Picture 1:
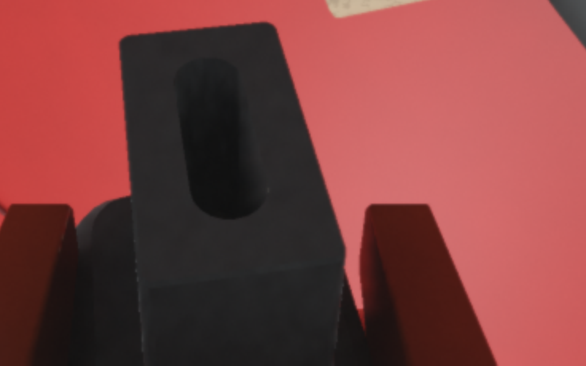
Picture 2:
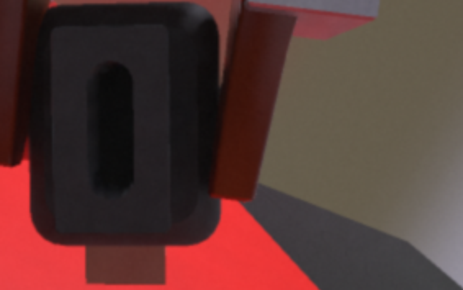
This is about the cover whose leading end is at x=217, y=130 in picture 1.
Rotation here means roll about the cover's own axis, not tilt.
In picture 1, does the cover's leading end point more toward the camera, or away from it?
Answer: Toward
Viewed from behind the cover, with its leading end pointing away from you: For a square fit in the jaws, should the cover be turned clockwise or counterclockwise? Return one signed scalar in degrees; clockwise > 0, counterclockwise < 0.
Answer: -9
